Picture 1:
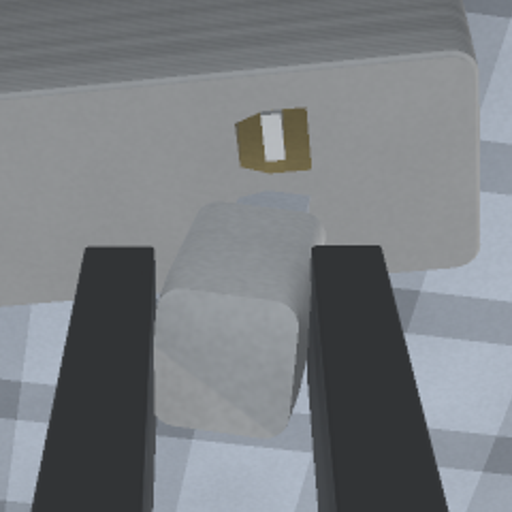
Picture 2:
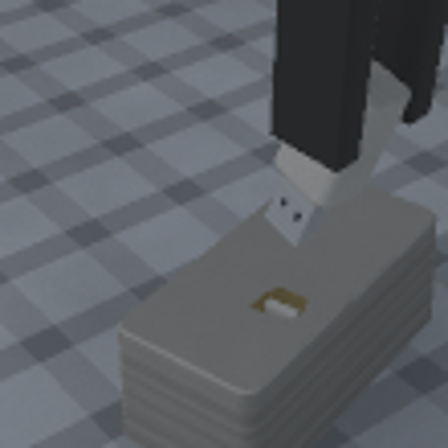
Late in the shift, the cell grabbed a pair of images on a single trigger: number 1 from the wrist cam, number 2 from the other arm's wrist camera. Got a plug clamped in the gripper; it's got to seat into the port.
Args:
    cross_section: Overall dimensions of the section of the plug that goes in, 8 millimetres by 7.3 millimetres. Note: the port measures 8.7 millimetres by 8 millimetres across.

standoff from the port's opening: 17.1 mm

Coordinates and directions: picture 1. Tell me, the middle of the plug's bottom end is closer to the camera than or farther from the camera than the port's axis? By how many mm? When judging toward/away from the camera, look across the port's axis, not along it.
1.9 mm closer

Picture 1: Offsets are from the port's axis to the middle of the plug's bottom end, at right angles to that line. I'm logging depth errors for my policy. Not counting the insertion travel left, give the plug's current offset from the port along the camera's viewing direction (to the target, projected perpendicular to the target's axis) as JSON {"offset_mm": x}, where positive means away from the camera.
{"offset_mm": -1.9}
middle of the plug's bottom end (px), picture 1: [271, 227]
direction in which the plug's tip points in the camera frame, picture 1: [0.16, -0.34, 0.93]

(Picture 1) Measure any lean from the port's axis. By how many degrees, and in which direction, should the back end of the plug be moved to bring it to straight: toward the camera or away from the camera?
20°, away from the camera

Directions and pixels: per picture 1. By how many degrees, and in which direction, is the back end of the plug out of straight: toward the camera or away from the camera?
20°, toward the camera
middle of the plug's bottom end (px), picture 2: [292, 227]

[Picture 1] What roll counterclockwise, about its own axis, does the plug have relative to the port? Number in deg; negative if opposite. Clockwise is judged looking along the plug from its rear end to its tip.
-9

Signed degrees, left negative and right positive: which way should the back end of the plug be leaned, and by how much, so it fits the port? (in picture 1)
+8°

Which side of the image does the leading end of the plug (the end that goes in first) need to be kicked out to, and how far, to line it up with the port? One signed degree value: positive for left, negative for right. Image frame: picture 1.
8°
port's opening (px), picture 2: [281, 304]
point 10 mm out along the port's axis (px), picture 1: [276, 198]
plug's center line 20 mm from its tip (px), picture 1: [245, 300]
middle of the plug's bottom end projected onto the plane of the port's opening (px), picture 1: [266, 128]
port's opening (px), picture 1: [273, 142]
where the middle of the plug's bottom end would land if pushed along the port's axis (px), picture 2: [292, 306]
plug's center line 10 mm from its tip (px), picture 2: [313, 185]
